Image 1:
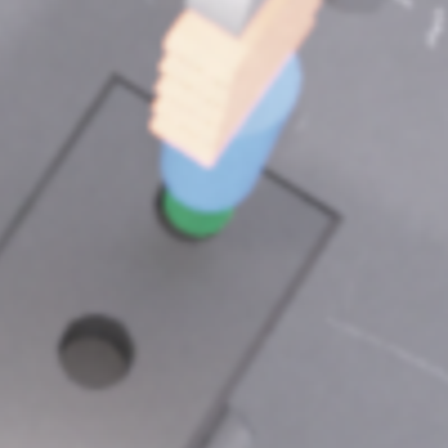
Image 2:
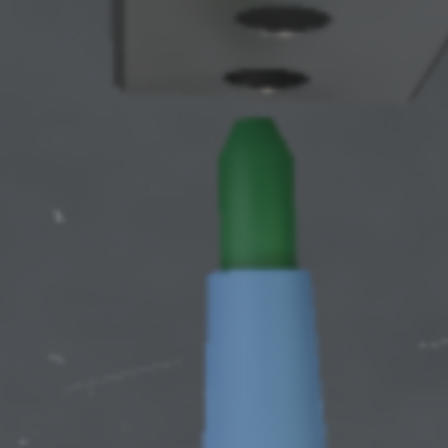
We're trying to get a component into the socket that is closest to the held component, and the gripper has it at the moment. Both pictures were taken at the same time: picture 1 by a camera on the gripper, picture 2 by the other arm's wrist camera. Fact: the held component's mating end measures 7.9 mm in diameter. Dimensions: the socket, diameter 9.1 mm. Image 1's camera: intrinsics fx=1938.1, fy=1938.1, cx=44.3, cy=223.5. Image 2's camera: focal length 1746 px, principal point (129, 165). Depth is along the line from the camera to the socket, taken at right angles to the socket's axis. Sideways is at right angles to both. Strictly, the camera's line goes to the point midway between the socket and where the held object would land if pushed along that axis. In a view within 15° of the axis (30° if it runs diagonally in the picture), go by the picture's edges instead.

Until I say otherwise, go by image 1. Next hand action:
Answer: Tilt the component's back end 3° to the right and 4° nearer to the camera, pivoting on its leading end. Move the component 1 mm to the left and 2 mm further from the camera. Then guide it straight in.
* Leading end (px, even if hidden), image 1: (197, 213)
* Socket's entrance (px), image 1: (192, 205)
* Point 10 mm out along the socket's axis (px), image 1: (200, 183)
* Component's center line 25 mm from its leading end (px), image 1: (217, 135)
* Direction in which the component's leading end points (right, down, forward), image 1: [-0.01, 0.33, 0.95]
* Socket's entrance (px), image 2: (266, 79)
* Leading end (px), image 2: (254, 120)
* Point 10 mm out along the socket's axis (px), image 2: (264, 172)
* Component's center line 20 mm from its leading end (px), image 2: (260, 312)
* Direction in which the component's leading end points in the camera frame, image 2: [-0.02, -0.99, 0.15]
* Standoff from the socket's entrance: 5 mm
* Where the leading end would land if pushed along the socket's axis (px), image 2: (255, 74)
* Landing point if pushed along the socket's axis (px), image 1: (192, 223)
